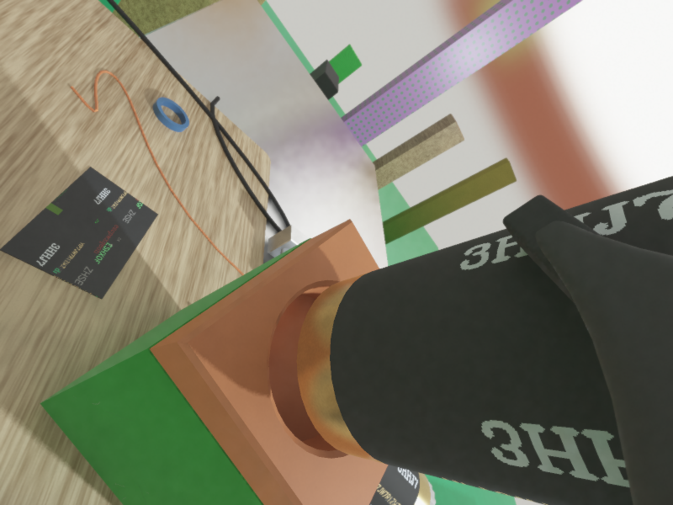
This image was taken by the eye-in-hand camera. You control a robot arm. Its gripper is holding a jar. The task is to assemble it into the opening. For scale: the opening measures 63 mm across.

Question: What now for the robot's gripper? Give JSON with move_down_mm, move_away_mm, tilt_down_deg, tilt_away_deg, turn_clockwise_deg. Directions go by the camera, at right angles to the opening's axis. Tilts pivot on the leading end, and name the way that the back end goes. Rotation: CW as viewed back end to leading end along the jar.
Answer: {"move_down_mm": 0.0, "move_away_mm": -0.1, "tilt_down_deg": 0, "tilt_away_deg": 0, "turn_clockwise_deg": 0}
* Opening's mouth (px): (340, 360)
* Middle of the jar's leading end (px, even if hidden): (360, 359)
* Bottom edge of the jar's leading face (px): (366, 446)
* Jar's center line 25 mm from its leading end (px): (415, 357)
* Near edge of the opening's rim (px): (271, 364)
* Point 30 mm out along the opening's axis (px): (399, 357)
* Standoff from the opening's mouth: 11.6 mm
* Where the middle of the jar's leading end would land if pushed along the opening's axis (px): (340, 360)
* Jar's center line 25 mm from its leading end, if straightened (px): (415, 357)
